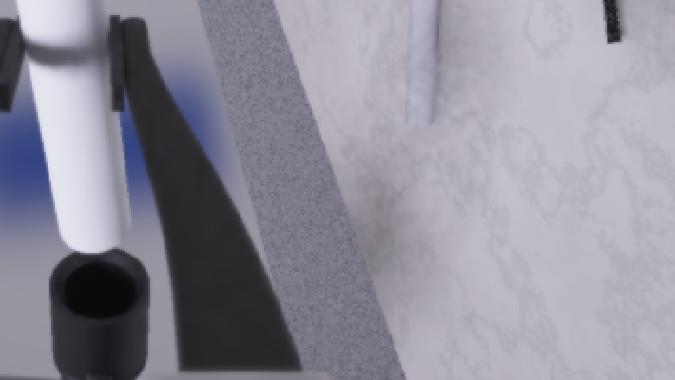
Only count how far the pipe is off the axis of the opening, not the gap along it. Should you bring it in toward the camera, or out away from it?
In toward the camera
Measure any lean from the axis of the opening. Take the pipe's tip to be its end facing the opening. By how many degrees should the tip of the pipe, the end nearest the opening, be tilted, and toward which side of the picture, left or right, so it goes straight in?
6° to the left
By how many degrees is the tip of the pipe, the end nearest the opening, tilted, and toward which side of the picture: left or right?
6° to the right
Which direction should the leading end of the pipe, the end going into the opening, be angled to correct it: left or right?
left
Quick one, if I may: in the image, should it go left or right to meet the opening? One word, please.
right
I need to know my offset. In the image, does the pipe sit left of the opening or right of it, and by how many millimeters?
Left of it, 0.9 mm
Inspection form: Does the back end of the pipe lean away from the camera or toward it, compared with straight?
The back end leans 2° toward the camera.
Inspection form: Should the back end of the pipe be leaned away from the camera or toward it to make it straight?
The back end should be leaned 2° away from the camera.
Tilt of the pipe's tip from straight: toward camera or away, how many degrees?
Away, 2°
